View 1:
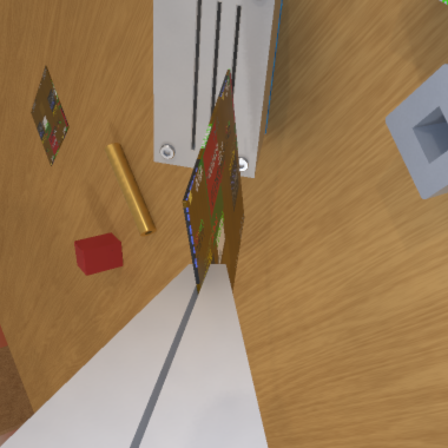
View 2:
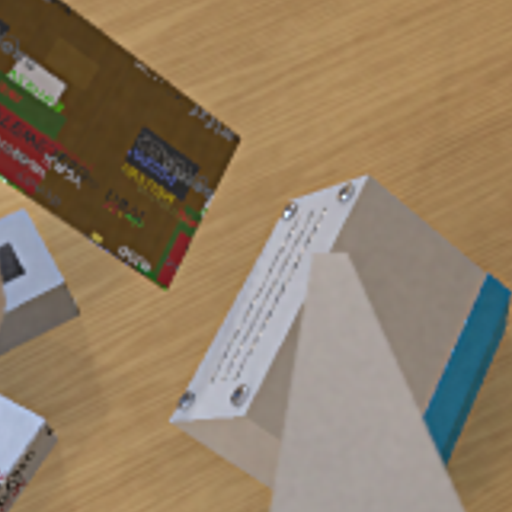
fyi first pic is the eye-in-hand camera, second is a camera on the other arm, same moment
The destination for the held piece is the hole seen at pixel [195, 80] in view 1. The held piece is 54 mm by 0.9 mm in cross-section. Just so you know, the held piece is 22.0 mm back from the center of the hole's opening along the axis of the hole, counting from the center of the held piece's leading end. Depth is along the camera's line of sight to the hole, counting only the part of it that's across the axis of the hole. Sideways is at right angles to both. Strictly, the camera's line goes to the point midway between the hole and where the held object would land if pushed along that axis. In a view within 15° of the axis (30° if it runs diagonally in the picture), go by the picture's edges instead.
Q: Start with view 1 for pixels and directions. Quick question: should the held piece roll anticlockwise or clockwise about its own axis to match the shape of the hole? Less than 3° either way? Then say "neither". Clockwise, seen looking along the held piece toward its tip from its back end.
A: clockwise
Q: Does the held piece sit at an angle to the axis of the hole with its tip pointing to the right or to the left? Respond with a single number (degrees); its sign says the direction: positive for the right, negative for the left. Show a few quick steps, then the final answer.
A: Tip at (236, 149)
50 mm back along its center line: (220, 224)
If it were straight, that would be at (212, 225)
The difference has a component of 6.8 px to the right
At about 3.72 px/mm, that's 6.8 / 3.72 = 1.8 mm
Its back end leans asin(1.8 / 50) = 2° that way, so its tip points to the left
Final answer: -2
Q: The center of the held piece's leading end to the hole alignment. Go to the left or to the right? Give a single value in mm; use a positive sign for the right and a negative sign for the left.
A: -21.9
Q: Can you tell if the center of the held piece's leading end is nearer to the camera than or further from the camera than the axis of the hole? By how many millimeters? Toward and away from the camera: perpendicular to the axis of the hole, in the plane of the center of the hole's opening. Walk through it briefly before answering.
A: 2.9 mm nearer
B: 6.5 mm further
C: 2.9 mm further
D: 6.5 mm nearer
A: View 1: tip at (236, 149), hole at (195, 80)
View 2: tip at (205, 211), hole at (281, 290)
Let g be the gap along the axis, d the offset away from view 1's camera, and s the offset to the right in view 1
s ≈ 21.9 mm
In view 1 it looks 11.5 mm out along the axis: 0.37 g + 0.92 d - 0.12 s = 11.5
In view 2 it looks 28.8 mm out along the axis: 0.93 g + 0.04 d + 0.37 s = 28.8
Solving: g = 22.0 mm, d = 6.5 mm
Final answer: B
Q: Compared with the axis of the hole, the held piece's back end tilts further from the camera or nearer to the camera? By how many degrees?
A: nearer, 1°
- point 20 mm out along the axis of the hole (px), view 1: (184, 100)
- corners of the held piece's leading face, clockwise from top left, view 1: (228, 73), (230, 73), (244, 214), (241, 214)
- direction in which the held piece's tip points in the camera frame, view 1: [-0.03, -0.60, 0.80]
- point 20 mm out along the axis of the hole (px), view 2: (222, 245)
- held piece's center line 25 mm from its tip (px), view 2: (129, 156)
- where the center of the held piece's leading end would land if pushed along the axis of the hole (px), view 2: (267, 258)
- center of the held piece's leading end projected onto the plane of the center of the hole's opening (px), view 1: (244, 124)
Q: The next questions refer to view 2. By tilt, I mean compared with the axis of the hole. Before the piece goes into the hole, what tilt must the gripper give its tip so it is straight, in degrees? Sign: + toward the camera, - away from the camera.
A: -2°
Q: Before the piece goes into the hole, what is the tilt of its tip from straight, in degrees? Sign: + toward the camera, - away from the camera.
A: +2°
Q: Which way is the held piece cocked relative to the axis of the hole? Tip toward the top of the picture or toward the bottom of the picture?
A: up
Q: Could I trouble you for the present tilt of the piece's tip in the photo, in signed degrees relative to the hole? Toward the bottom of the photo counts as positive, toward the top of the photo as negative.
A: -2°
